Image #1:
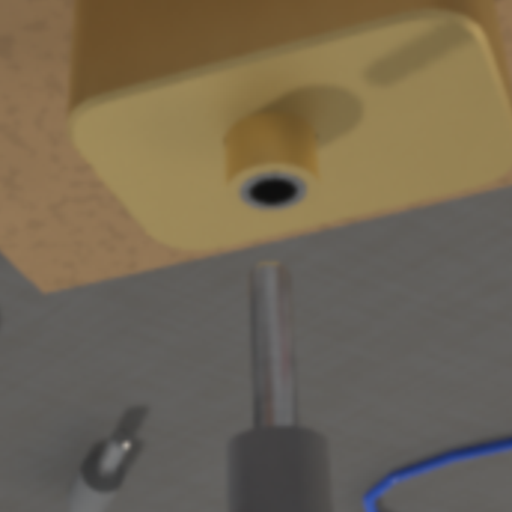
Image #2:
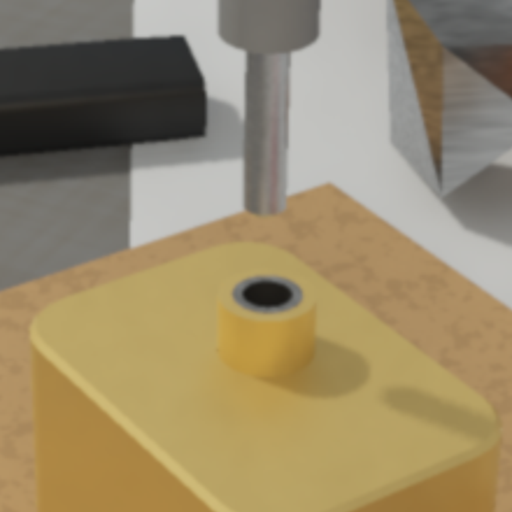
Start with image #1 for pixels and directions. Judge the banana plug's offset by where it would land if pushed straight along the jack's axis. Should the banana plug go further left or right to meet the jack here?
right
